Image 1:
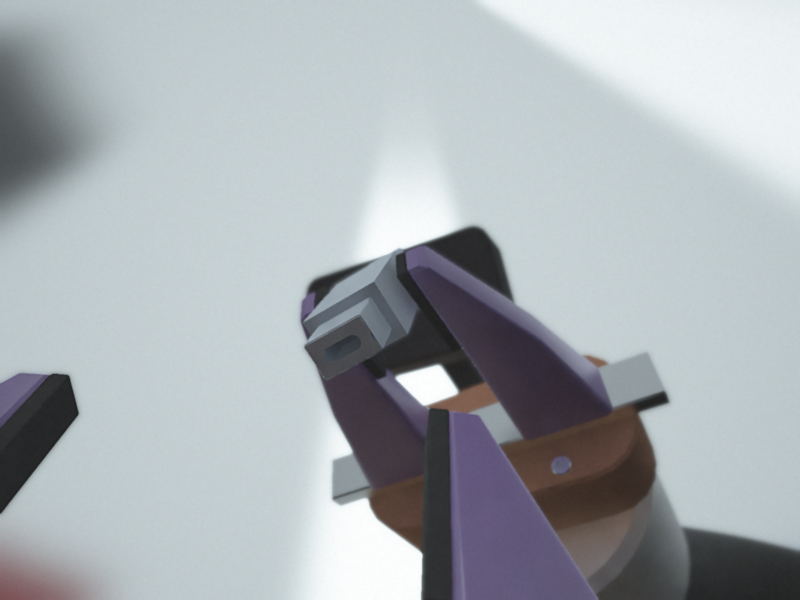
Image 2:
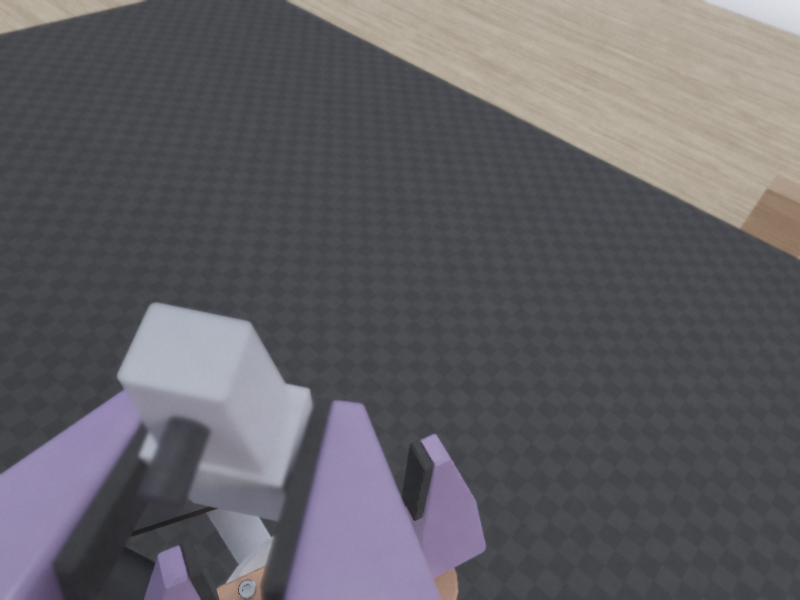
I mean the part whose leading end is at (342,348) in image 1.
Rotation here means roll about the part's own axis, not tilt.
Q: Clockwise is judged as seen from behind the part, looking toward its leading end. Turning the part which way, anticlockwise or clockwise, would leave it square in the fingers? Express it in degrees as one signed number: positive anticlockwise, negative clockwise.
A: 6

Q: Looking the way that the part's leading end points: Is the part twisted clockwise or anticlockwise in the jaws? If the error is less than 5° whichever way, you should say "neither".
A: Clockwise

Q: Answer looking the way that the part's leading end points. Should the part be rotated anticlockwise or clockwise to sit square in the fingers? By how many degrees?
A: Anticlockwise, 6°

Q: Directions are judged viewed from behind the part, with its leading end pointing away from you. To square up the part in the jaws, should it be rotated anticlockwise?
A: Yes
